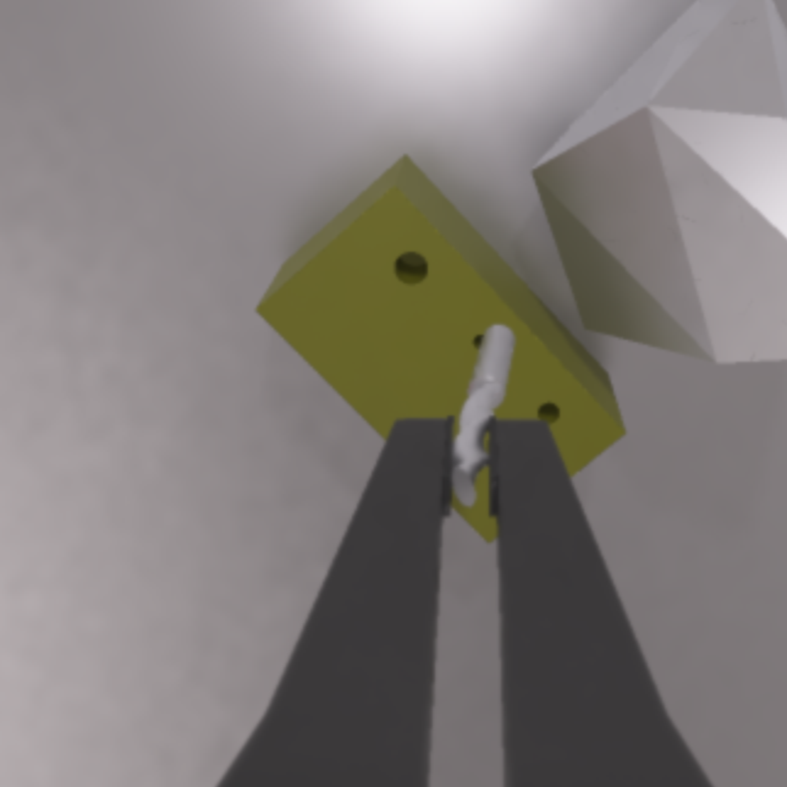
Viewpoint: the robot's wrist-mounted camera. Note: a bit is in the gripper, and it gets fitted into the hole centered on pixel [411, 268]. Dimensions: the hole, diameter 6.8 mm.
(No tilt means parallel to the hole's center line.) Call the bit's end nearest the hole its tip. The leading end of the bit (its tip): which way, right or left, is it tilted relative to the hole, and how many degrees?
Right, 5°

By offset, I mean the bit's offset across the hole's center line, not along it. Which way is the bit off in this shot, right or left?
It's off to the right.

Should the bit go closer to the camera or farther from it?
Farther

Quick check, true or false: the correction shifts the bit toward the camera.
False

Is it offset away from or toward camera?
Toward
